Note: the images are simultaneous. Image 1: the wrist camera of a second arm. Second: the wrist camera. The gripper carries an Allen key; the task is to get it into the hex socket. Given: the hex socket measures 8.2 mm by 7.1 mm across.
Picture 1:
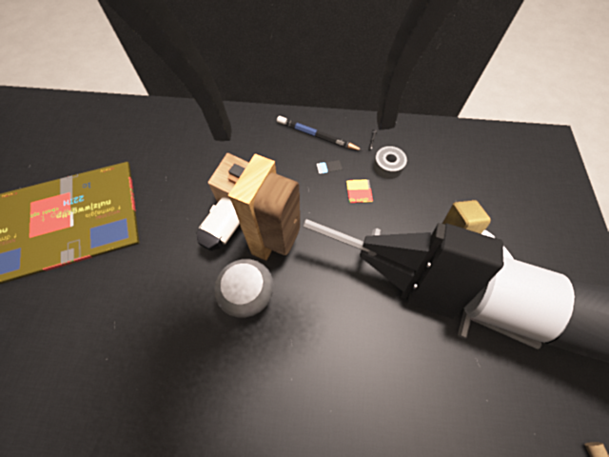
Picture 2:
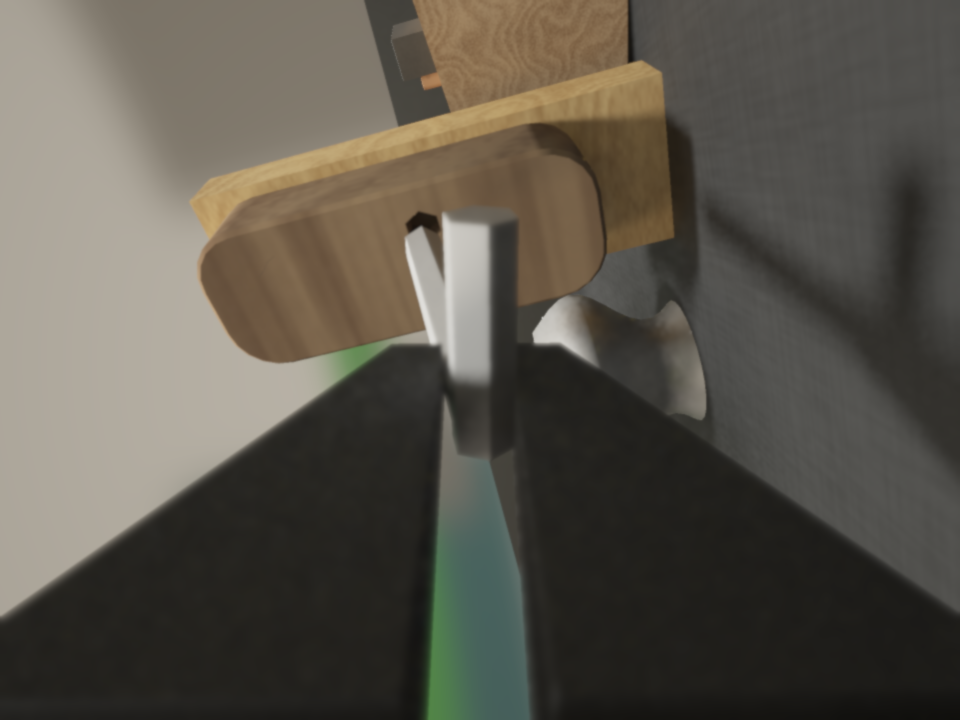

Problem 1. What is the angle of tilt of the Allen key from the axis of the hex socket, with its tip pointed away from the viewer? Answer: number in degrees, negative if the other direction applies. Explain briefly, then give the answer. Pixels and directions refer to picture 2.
Tip at (422, 244)
50 mm back along its center line: (461, 353)
If it were straight, that would be at (415, 391)
The difference has a component of 36.7 px toward the viewer
At about 5.95 px/mm, that's 36.7 / 5.95 = 6.2 mm
Its rear end leans asin(6.2 / 50) = 7° that way, so its tip points away from the viewer
Final answer: +7
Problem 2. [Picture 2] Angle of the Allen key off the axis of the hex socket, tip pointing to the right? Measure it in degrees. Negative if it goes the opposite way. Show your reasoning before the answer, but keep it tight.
Tip at (422, 244)
50 mm back along its center line: (461, 353)
If it were straight, that would be at (415, 391)
The difference has a component of 43.7 px to the right
At about 7.29 px/mm, that's 43.7 / 7.29 = 6.0 mm
Its rear end leans asin(6.0 / 50) = 7° that way, so its tip points to the left
Final answer: -7
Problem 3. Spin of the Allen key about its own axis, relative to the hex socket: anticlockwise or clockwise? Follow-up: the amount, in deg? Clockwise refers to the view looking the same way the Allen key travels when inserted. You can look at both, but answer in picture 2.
clockwise, 14 deg
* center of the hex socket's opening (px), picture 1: (295, 219)
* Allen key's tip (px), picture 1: (304, 222)
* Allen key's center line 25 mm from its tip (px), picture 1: (330, 233)
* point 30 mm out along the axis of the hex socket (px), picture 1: (326, 232)
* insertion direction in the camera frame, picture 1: [-0.91, -0.37, 0.18]
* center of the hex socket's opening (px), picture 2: (423, 228)
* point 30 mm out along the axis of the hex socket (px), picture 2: (420, 294)
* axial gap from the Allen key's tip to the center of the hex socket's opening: 8.4 mm
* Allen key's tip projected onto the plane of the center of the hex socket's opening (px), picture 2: (423, 228)
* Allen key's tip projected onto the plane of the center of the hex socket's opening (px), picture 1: (295, 219)
